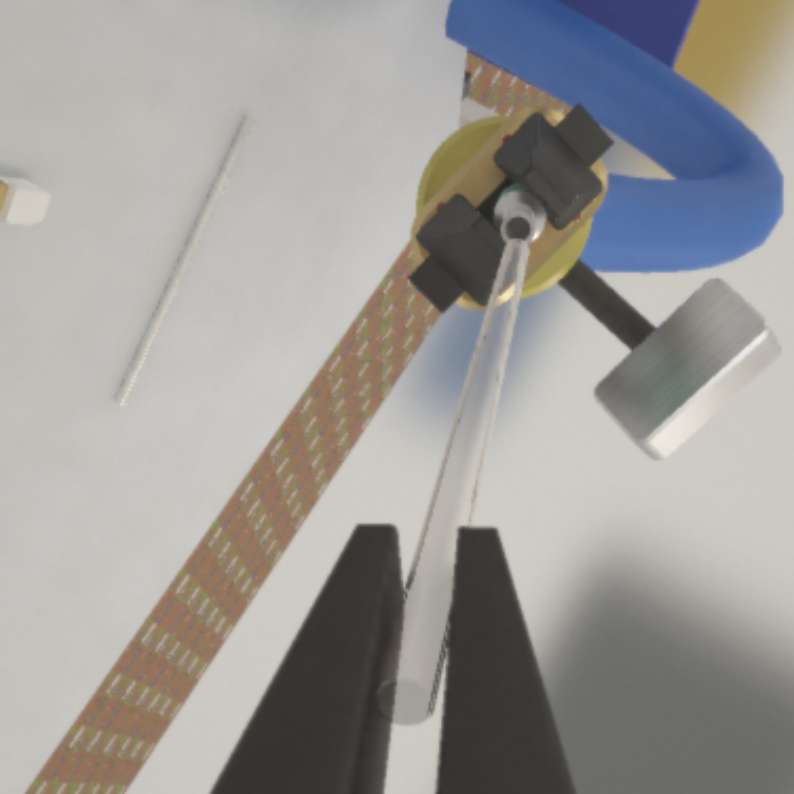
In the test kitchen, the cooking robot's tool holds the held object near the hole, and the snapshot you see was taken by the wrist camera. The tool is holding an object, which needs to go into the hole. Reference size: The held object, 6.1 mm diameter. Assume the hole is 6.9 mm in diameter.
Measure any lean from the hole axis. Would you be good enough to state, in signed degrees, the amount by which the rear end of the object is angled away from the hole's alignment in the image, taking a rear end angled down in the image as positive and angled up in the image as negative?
+8°

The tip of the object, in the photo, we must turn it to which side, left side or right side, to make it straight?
left

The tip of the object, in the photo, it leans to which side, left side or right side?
right

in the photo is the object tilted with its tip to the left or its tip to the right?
right

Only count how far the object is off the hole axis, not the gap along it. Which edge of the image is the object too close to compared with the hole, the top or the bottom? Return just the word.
bottom

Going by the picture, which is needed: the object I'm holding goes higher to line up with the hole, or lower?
higher
